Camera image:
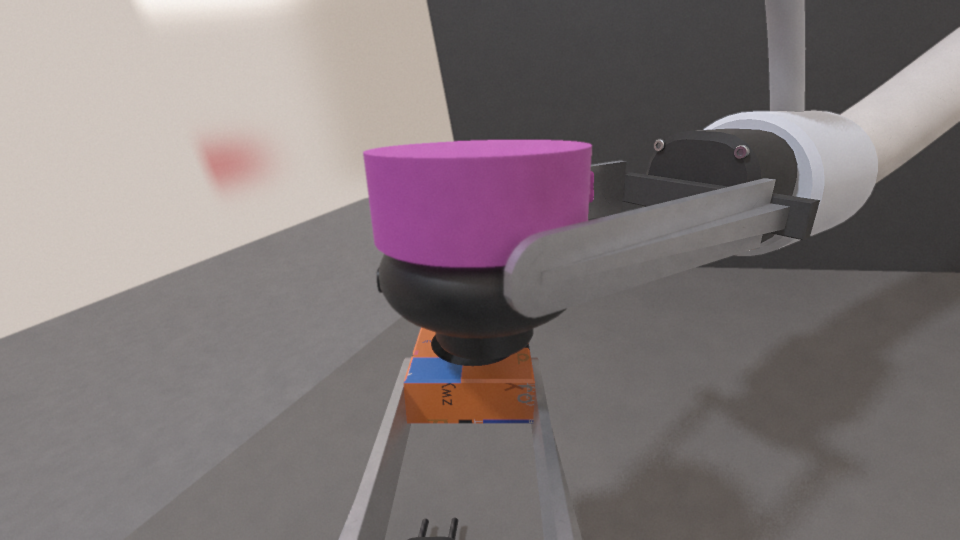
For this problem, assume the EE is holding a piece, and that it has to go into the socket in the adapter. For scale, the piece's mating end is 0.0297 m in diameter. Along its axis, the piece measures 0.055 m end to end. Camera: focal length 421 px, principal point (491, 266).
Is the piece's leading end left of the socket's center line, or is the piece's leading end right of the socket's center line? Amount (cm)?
right, 0.3 cm
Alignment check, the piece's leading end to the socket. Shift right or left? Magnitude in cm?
left, 0.3 cm
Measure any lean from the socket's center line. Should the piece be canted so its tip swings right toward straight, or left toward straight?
Left
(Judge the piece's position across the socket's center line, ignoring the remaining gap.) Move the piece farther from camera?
Yes
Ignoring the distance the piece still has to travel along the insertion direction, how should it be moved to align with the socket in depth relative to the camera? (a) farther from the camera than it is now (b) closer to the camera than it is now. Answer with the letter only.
a
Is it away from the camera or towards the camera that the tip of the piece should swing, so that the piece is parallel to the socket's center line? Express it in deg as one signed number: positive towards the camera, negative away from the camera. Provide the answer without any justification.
-1.1
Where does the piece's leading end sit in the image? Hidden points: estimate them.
(484, 334)
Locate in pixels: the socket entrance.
(474, 341)
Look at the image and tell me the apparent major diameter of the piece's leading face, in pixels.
93 px
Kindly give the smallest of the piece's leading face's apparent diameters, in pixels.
45 px
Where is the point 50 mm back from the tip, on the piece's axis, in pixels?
(478, 168)
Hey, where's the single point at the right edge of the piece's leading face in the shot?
(530, 332)
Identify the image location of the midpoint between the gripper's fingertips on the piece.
(439, 247)
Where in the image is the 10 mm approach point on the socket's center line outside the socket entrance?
(474, 315)
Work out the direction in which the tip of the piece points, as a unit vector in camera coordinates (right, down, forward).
[0.03, 0.94, 0.34]
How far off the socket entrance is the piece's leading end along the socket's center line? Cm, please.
1.1 cm
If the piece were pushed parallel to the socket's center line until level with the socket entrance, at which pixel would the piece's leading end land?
(485, 366)
